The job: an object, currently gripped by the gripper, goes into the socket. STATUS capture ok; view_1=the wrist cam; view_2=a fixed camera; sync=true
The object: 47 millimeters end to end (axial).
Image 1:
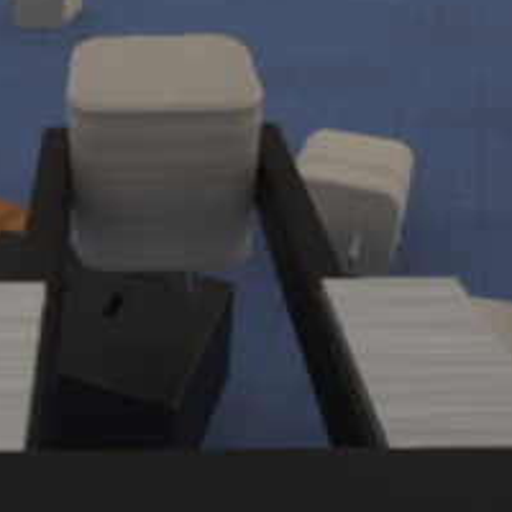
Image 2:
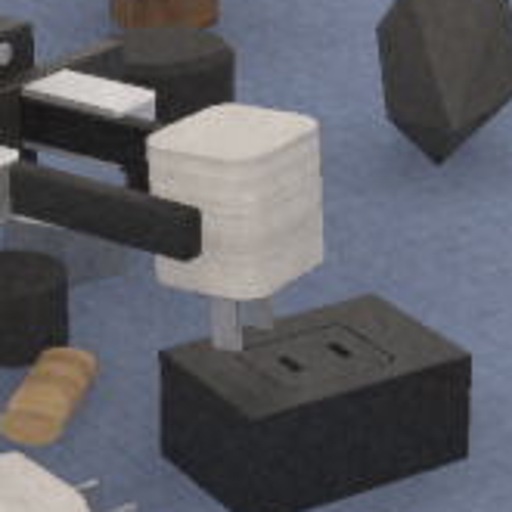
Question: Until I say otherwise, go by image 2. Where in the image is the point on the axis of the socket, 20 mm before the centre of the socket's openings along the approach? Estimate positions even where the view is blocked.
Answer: [315, 273]

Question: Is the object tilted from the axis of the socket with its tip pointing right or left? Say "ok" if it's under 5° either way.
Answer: ok

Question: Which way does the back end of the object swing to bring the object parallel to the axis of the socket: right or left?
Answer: Right

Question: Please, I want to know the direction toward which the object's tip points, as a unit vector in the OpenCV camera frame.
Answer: [0.03, 0.94, 0.33]

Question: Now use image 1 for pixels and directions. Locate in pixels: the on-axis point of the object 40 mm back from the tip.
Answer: [161, 106]

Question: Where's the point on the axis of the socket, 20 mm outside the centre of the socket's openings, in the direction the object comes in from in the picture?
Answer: [82, 215]

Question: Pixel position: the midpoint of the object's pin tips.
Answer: [159, 290]

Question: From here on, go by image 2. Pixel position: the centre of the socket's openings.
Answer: [314, 356]

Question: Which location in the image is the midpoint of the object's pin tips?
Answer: [245, 338]

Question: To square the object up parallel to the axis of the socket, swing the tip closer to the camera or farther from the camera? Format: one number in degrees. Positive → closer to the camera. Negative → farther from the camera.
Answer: -2

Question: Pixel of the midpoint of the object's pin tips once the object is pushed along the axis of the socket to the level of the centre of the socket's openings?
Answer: [245, 372]

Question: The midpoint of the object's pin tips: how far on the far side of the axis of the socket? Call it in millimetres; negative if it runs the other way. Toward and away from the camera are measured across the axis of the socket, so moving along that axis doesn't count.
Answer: -7

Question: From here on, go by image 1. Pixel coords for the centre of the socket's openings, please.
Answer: [86, 298]

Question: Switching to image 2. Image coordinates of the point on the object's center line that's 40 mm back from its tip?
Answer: [234, 162]

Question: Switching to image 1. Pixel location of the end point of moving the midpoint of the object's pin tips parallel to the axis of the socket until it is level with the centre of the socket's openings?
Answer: [159, 323]

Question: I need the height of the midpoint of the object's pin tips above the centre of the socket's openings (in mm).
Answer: 8 mm

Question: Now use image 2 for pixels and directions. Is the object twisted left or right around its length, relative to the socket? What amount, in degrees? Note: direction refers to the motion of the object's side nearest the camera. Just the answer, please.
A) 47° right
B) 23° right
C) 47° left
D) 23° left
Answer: B

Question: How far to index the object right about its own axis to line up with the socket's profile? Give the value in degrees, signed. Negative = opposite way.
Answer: -23
